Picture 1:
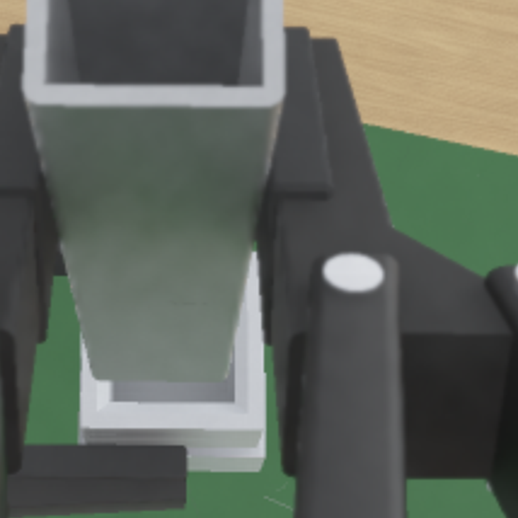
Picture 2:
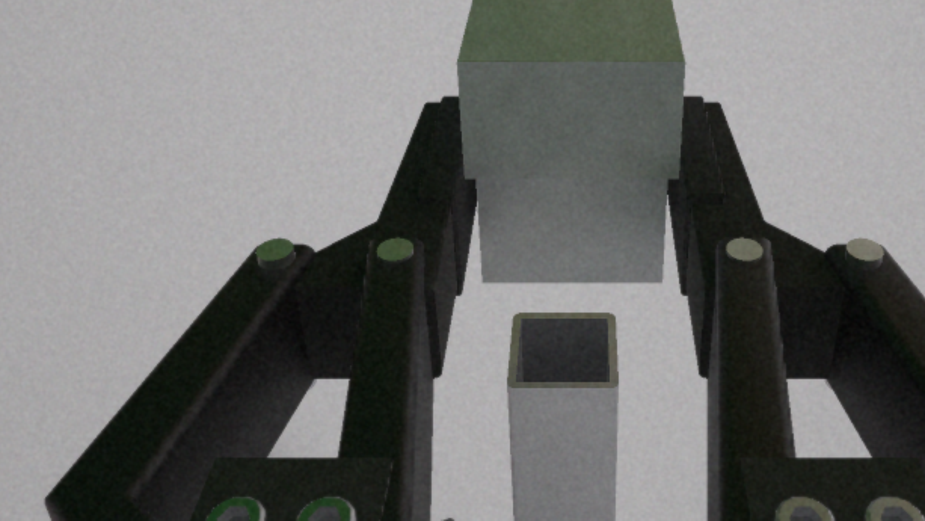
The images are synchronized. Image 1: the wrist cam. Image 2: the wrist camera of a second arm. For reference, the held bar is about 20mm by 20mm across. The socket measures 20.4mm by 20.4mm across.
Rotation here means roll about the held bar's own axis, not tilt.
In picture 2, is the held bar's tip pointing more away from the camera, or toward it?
Toward
